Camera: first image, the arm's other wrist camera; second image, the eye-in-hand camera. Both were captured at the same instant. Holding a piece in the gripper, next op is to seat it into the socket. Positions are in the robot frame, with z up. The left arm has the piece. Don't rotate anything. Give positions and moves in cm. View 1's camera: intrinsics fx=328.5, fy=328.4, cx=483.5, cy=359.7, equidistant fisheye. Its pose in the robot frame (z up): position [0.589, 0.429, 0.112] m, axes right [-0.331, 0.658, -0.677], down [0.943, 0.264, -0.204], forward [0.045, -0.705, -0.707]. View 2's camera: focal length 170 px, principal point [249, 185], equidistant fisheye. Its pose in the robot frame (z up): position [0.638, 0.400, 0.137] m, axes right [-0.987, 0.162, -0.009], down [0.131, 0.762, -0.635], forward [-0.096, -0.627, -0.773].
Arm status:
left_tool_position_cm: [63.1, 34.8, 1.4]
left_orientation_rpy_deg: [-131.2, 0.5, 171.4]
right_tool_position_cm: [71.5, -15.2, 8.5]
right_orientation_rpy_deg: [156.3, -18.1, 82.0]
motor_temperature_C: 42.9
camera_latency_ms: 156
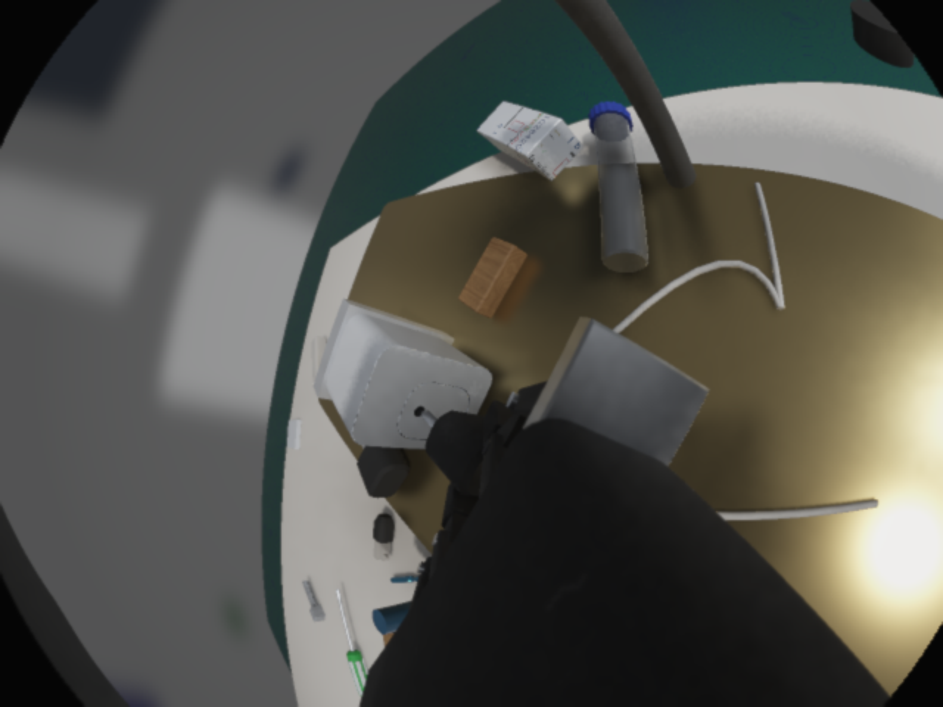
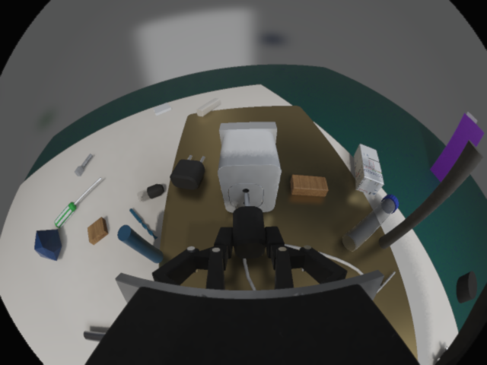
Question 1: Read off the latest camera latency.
156 ms
